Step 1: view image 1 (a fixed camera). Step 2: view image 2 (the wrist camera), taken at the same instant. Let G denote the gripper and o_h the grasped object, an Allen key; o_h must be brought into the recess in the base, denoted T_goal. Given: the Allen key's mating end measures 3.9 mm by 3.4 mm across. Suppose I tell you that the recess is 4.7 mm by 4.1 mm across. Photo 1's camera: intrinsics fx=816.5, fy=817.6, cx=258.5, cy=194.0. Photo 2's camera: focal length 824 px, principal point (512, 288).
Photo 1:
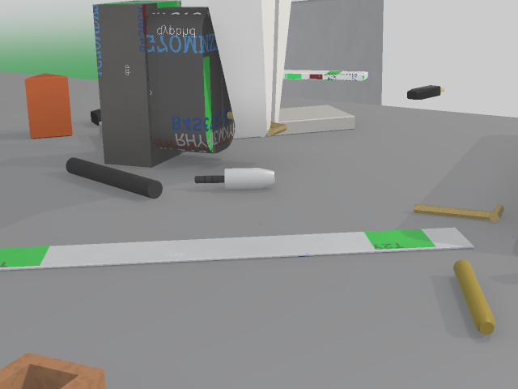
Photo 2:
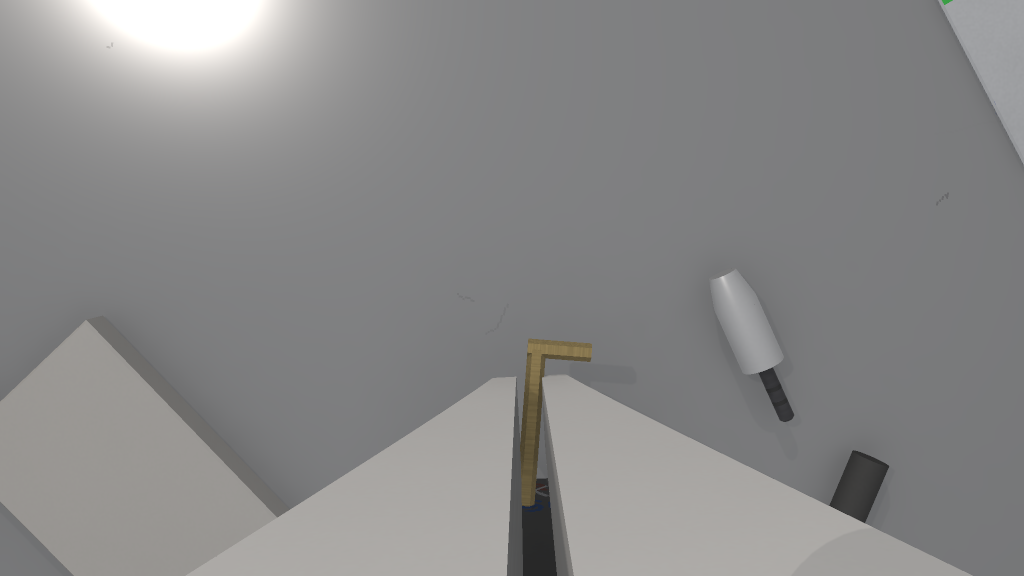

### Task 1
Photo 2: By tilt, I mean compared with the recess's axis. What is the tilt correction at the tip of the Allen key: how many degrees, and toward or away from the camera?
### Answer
8° away from the camera
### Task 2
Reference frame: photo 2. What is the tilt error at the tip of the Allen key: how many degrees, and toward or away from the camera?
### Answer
8° toward the camera
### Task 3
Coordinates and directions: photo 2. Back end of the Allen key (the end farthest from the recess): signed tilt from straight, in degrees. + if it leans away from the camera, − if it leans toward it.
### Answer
8°
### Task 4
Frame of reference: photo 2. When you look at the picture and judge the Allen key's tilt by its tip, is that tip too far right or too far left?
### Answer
The tip is too far left.
